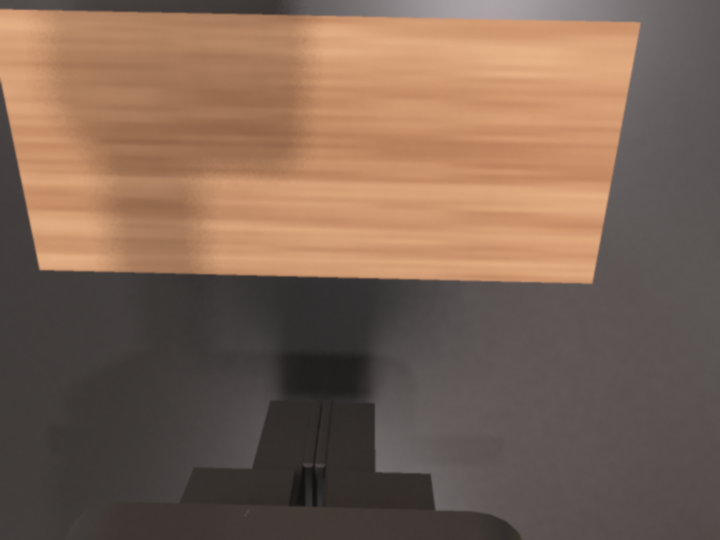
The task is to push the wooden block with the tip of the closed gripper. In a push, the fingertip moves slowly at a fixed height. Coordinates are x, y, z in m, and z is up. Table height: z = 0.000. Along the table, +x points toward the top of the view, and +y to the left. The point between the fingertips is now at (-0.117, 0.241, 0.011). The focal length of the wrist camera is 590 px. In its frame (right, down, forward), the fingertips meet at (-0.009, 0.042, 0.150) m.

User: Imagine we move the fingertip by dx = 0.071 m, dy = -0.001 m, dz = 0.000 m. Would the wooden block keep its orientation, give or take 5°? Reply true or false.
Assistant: true

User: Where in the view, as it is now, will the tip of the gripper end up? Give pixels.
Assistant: (321, 156)
